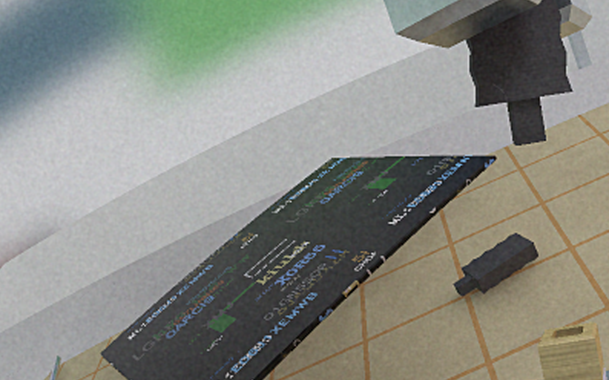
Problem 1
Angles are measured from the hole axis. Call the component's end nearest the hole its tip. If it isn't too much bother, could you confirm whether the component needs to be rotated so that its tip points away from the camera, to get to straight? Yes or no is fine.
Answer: No

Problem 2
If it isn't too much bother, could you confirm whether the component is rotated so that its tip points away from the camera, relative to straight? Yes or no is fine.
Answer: Yes

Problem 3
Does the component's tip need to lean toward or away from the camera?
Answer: It needs to lean toward the camera.

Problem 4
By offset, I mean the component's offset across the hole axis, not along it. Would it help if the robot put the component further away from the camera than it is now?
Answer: Yes
